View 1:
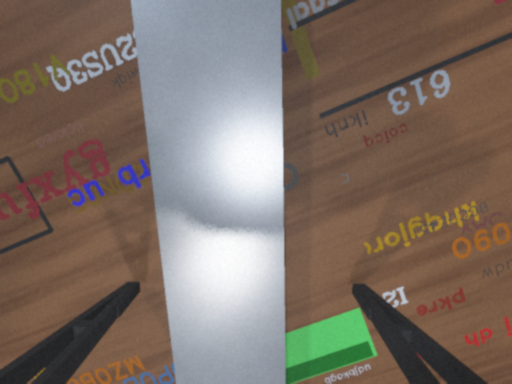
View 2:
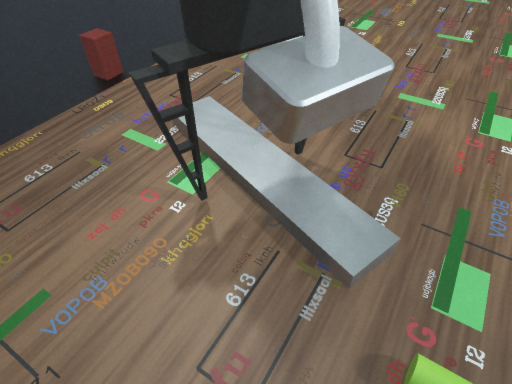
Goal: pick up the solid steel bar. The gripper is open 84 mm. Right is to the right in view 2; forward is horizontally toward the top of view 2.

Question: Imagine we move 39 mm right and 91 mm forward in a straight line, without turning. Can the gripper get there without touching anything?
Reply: No.
